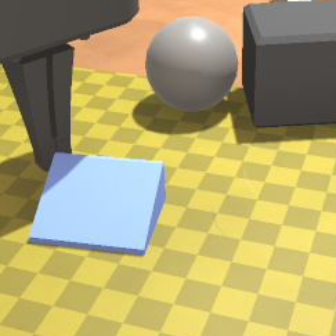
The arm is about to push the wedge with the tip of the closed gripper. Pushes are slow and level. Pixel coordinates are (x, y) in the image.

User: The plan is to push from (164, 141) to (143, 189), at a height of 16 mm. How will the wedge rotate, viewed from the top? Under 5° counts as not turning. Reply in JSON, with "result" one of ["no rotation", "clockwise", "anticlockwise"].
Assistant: {"result": "clockwise"}
